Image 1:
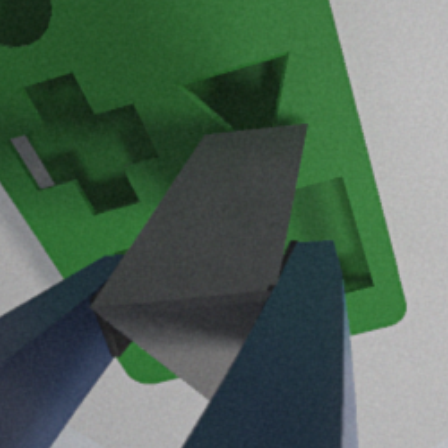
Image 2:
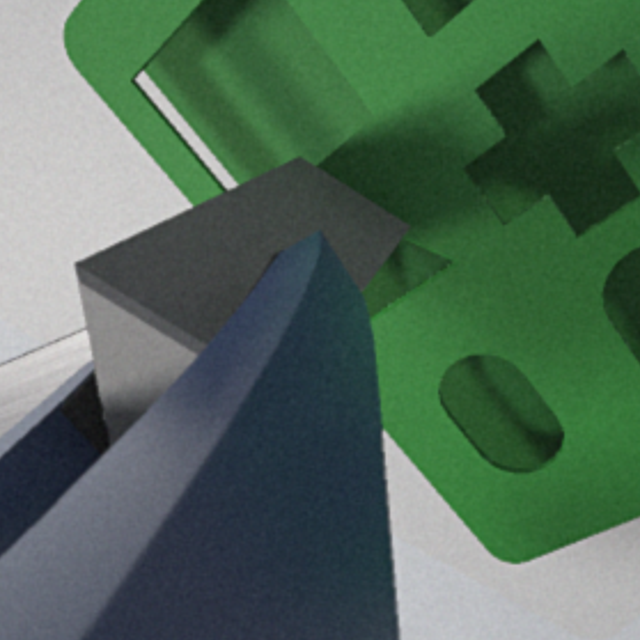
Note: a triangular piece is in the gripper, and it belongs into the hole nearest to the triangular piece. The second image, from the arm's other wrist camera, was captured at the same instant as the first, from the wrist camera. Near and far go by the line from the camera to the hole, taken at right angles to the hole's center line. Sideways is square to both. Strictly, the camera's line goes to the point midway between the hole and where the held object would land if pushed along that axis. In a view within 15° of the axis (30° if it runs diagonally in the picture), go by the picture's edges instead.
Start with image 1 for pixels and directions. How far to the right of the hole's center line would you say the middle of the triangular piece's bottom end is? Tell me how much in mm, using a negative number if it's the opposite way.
10.9
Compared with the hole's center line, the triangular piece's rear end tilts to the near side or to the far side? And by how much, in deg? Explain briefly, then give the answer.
If it were straight, the triangular piece would be seen about 19° from end-on
It's seen about 22° from end-on
Its rear end leans 22 - 19 = 3° to the far side, so its tip points to the near side
=> 3° to the far side
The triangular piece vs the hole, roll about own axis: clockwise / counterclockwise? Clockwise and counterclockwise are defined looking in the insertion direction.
Clockwise
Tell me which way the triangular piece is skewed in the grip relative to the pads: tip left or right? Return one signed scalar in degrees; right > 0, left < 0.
-5
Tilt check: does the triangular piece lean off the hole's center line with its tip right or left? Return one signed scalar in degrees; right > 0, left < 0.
1
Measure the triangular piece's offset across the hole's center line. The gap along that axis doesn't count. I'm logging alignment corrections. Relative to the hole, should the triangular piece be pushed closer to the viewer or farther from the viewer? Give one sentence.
It should be pushed closer to the viewer.
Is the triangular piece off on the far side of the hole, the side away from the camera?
Yes
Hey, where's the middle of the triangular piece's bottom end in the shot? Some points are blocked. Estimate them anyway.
(263, 156)
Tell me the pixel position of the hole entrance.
(244, 102)
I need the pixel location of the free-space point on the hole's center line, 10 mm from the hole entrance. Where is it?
(240, 110)
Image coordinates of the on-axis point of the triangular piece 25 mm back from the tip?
(251, 189)
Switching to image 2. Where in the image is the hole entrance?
(383, 268)
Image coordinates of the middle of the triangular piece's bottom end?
(339, 221)
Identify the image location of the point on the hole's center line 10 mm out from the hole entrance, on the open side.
(374, 282)
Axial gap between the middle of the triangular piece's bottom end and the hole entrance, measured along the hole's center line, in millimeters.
2.8 mm
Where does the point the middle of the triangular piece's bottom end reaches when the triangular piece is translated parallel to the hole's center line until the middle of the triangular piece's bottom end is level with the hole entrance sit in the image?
(342, 218)
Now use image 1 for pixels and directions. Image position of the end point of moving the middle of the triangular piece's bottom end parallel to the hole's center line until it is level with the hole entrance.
(263, 153)
